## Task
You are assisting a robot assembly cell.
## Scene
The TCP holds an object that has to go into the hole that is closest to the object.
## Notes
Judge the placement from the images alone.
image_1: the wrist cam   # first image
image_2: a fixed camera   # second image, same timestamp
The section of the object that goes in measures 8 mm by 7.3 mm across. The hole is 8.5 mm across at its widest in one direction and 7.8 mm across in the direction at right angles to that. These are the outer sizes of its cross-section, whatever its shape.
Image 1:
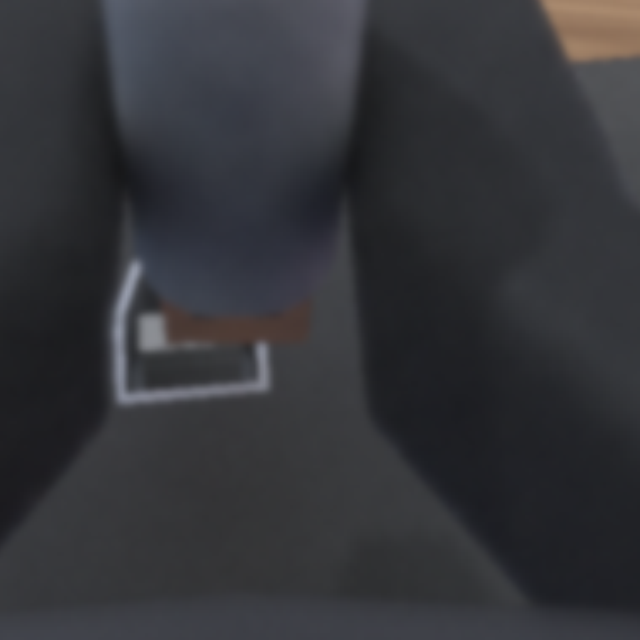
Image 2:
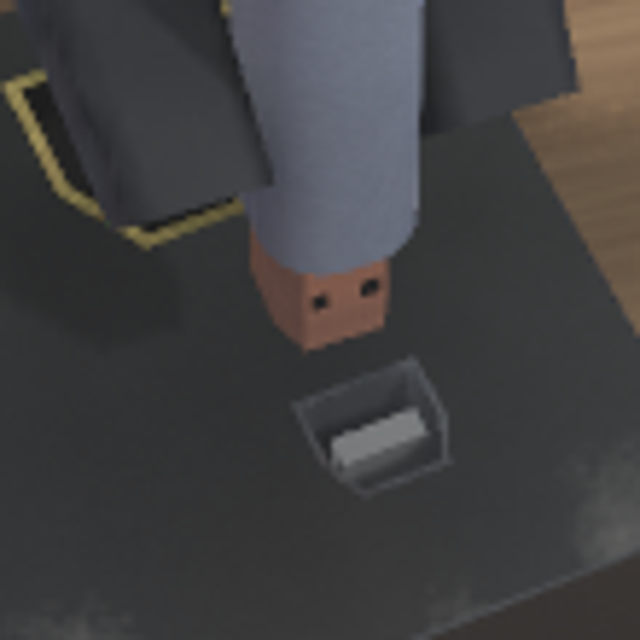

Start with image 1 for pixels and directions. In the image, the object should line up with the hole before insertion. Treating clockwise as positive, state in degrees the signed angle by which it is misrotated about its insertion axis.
+4°

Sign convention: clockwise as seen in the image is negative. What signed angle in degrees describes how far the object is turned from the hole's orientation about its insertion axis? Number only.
-4

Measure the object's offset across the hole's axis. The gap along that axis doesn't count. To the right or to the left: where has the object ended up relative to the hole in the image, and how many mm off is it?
To the right, 3.0 mm

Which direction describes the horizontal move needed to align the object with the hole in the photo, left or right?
Left

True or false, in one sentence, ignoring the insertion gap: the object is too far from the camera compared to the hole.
False, it is not too far from the camera.

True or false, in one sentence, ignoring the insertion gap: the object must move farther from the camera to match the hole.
True, it must move farther from the camera.

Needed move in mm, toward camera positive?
-2.5 mm
